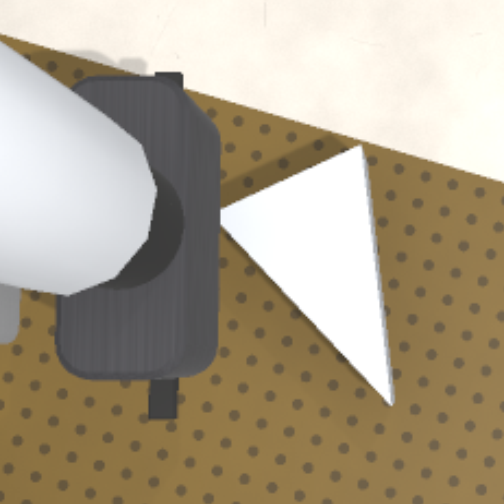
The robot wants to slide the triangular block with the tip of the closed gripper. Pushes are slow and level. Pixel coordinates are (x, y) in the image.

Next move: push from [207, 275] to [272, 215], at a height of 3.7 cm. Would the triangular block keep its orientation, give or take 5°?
No
